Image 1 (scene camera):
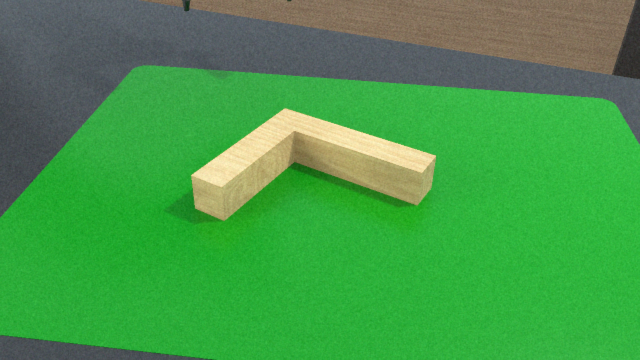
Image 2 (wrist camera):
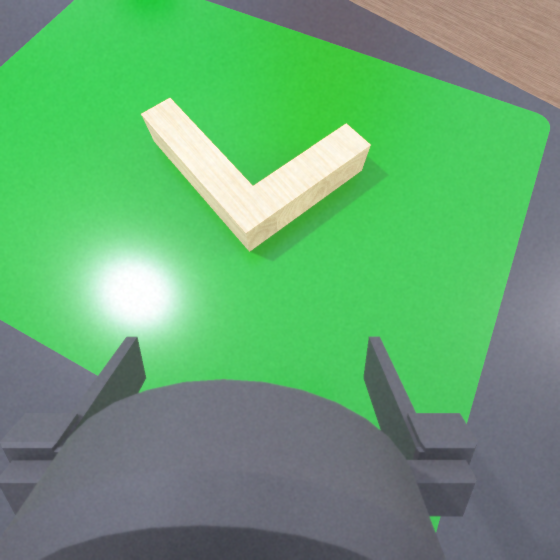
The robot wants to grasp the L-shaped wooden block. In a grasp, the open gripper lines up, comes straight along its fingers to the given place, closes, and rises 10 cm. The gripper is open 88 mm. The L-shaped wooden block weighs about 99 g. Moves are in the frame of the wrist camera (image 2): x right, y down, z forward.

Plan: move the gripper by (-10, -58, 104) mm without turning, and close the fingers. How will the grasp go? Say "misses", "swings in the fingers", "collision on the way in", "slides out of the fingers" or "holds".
slides out of the fingers
